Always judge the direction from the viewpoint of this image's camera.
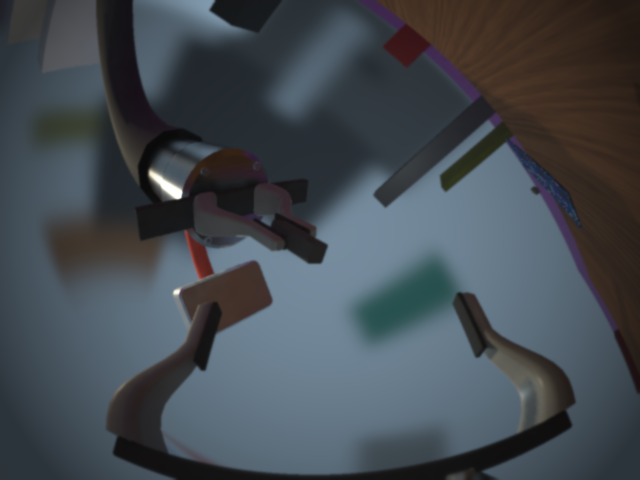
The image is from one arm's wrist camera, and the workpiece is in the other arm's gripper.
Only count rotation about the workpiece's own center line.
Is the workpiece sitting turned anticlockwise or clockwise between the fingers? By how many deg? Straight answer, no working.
clockwise, 19°
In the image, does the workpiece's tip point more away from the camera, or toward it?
toward
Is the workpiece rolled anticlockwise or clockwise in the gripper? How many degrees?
clockwise, 19°
